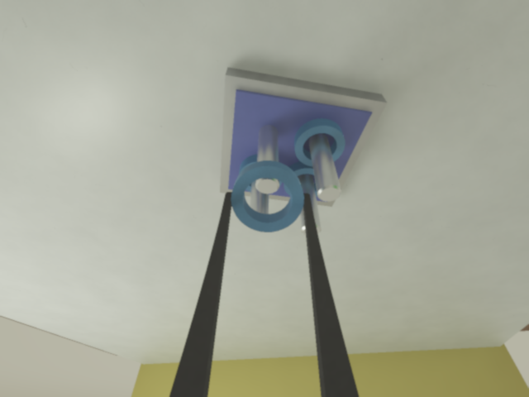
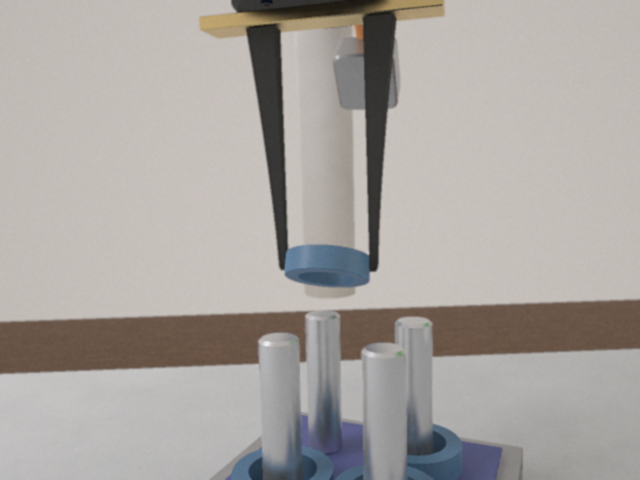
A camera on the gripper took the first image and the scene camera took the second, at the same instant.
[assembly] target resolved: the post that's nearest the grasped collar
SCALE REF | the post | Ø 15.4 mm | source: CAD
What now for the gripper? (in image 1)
Swing the grasped collar's rear end 22.6° away from the camera, pivoting on its leading end. Move the grasped collar 8 mm away from the camera. Then push it straight on.
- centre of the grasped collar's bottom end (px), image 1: (267, 193)
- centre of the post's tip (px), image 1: (267, 186)
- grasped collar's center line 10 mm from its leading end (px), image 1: (267, 200)
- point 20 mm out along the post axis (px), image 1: (266, 210)
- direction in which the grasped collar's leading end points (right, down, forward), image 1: [0.01, -0.41, 0.91]
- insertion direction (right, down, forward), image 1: [0.02, -0.73, 0.69]
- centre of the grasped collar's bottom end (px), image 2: (326, 278)
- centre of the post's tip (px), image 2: (322, 313)
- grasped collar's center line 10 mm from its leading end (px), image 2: (328, 257)
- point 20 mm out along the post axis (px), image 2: (321, 269)
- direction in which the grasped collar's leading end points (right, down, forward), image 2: [-0.08, 0.96, -0.28]
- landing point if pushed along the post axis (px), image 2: (327, 309)
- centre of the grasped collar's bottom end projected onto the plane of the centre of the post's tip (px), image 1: (267, 176)
